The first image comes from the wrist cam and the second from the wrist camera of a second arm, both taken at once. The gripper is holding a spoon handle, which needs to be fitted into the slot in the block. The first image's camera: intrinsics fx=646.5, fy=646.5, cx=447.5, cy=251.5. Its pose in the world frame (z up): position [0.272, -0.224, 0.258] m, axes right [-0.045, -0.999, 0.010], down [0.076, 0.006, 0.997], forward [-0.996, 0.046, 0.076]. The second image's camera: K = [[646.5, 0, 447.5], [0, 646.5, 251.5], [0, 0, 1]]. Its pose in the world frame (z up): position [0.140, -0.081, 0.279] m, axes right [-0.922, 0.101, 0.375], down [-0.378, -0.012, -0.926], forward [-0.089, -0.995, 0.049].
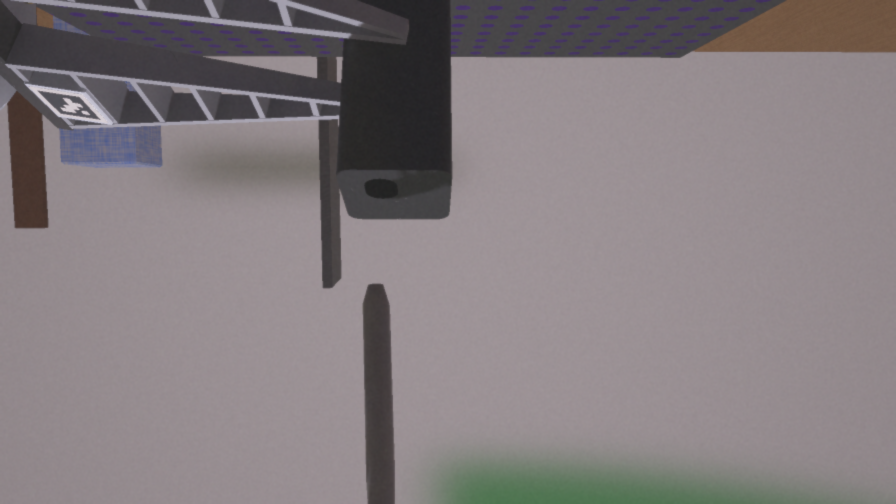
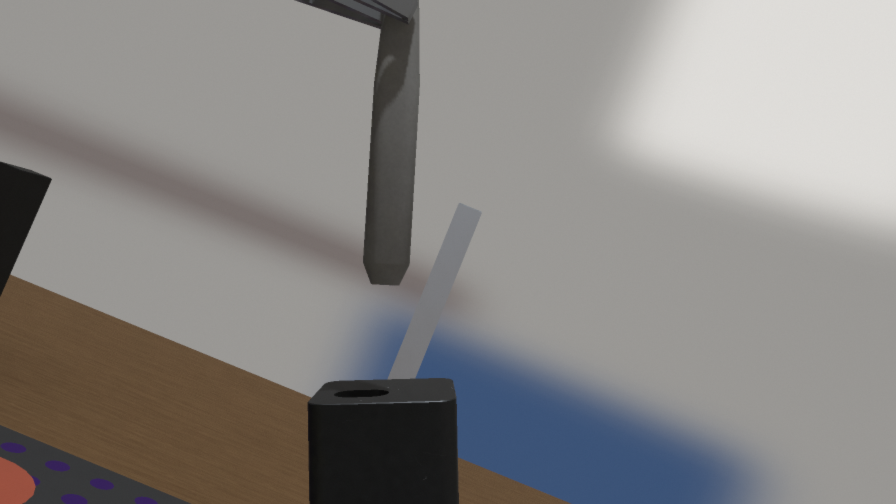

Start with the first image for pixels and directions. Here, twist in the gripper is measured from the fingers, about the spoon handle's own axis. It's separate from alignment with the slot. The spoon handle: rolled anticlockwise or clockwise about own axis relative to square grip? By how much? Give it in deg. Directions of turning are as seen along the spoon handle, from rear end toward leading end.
0°
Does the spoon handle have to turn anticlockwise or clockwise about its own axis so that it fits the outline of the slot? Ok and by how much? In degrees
0°
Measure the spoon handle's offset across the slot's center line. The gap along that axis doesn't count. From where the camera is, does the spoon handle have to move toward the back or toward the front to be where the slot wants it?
front
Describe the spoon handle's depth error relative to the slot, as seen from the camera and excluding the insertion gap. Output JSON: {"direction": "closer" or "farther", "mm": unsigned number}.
{"direction": "farther", "mm": 5}
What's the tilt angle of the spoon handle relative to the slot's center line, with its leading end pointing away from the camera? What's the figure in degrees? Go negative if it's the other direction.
-4
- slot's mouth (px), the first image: [381, 189]
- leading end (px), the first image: [375, 286]
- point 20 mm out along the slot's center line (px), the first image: [378, 278]
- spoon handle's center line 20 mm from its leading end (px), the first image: [378, 382]
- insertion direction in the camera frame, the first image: [-0.01, -0.95, 0.33]
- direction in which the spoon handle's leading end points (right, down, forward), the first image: [-0.05, -0.97, 0.25]
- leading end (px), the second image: [385, 284]
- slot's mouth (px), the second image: [361, 393]
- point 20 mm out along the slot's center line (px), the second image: [359, 286]
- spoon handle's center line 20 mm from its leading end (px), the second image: [391, 179]
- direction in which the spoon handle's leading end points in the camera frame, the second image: [-0.05, 1.00, -0.08]
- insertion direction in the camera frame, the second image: [0.02, 1.00, -0.03]
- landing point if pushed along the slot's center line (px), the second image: [387, 393]
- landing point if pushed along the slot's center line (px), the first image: [378, 198]
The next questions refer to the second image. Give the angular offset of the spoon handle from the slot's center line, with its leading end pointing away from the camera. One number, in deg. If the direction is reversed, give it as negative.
-2
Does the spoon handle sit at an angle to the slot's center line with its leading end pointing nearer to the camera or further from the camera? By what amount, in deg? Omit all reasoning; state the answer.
nearer, 2°
